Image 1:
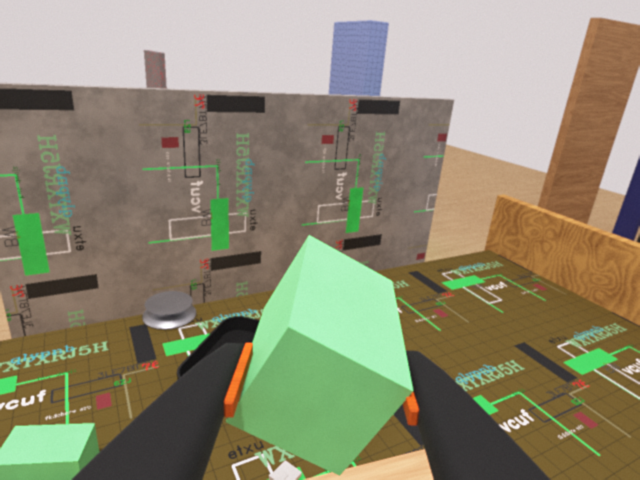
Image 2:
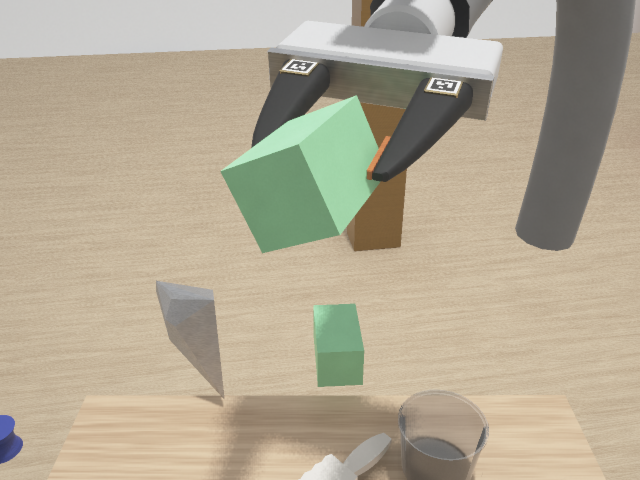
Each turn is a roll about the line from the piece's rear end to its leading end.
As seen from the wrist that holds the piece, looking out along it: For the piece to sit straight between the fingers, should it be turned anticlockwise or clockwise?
Anticlockwise
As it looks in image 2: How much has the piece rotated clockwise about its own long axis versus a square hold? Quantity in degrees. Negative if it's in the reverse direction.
-28
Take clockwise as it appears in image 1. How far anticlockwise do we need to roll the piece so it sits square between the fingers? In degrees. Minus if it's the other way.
28
